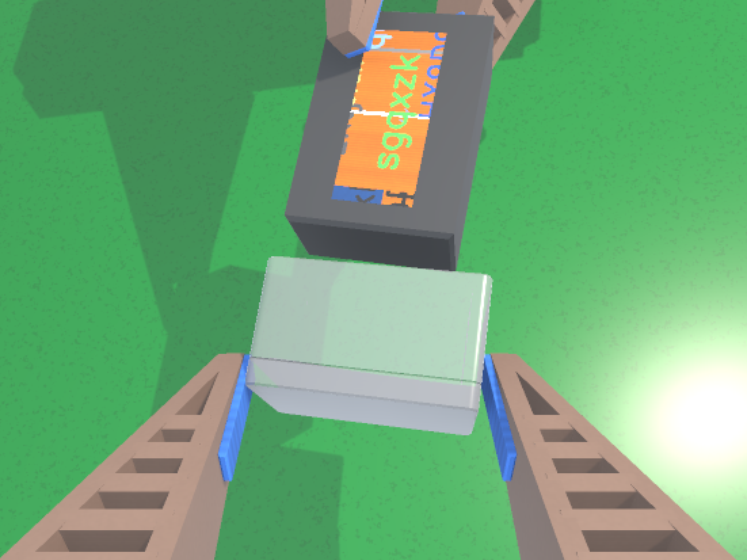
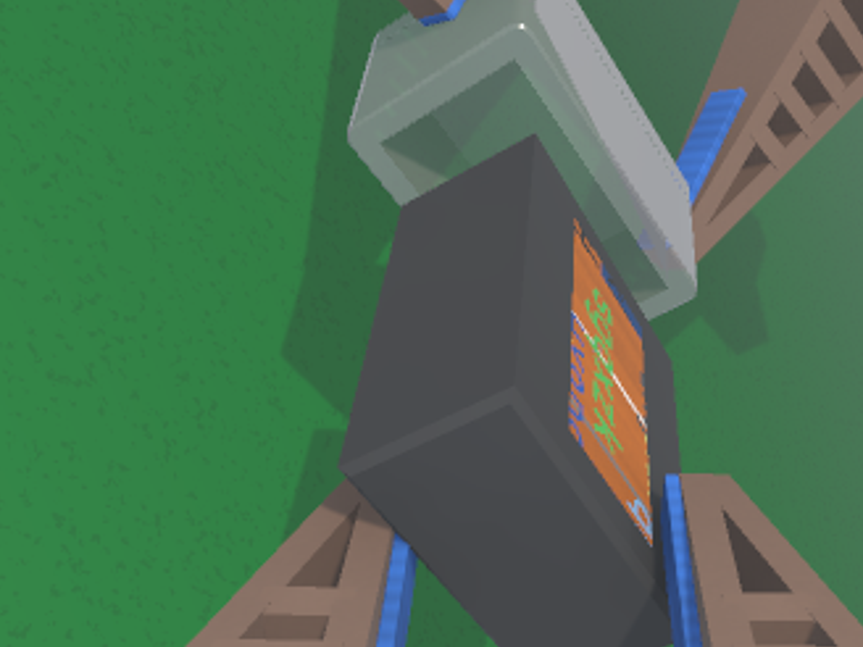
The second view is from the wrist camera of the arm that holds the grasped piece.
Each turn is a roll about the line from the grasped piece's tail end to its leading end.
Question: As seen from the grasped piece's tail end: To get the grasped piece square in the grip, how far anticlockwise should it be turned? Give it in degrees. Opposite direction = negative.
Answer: -31
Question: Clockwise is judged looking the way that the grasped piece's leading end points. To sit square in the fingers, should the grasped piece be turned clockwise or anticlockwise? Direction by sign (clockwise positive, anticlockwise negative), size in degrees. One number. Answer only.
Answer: 31
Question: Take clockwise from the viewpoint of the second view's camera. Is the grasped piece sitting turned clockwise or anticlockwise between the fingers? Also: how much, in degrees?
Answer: anticlockwise, 31°
